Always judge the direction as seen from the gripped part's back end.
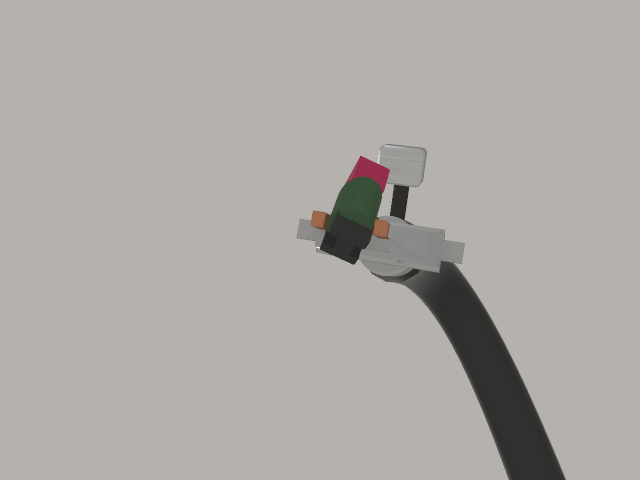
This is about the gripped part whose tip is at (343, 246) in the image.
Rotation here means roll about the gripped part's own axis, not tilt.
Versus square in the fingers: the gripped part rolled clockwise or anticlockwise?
Anticlockwise
